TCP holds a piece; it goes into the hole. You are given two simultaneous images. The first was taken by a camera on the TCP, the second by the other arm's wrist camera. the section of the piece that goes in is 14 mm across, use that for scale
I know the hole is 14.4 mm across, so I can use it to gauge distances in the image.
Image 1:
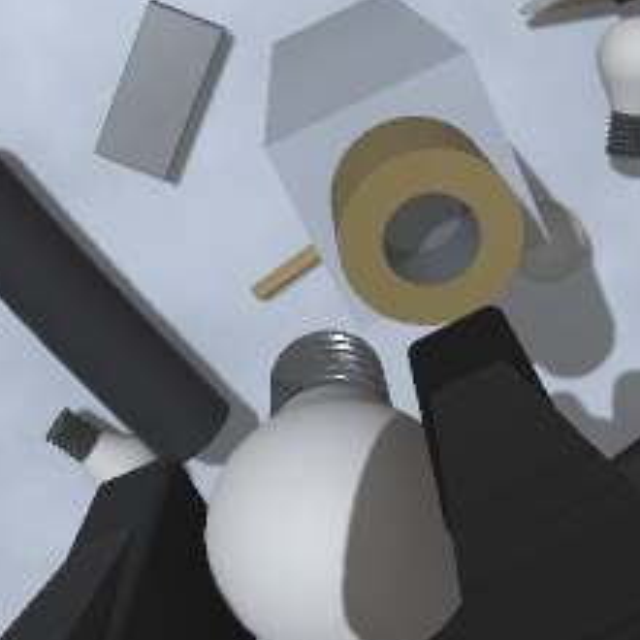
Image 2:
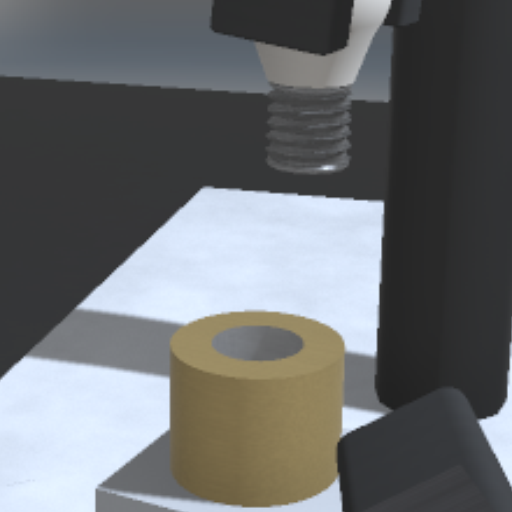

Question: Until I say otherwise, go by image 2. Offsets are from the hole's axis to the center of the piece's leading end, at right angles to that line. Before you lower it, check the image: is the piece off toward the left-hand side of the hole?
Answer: No
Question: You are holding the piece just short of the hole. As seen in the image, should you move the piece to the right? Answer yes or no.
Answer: No
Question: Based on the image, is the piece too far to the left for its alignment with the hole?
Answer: No
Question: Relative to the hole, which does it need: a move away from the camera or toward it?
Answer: toward
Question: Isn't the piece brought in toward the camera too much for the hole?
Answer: No
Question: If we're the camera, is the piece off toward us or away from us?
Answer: away from us
